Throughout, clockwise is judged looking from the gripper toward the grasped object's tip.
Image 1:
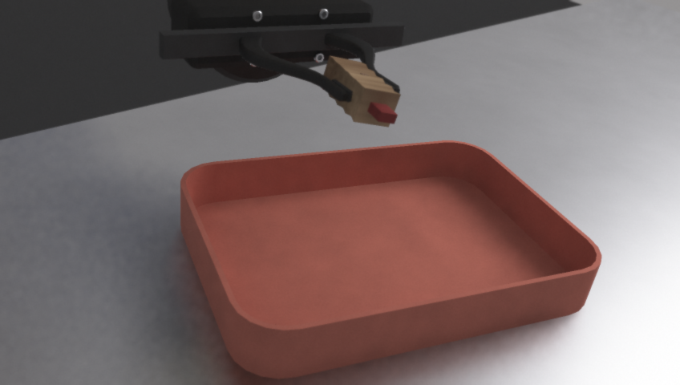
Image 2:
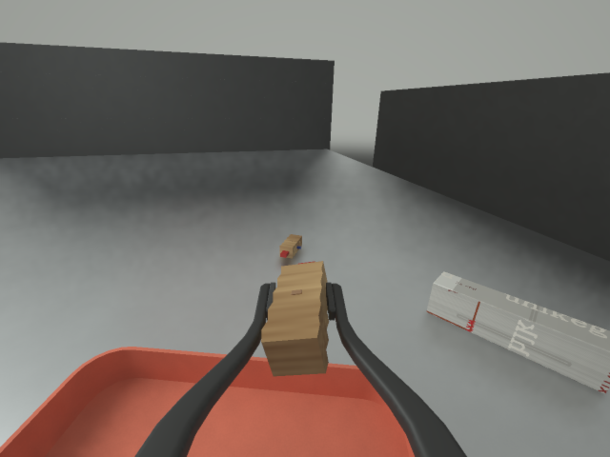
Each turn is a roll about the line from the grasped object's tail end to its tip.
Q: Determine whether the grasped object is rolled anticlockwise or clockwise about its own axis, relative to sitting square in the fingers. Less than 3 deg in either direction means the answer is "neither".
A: Anticlockwise
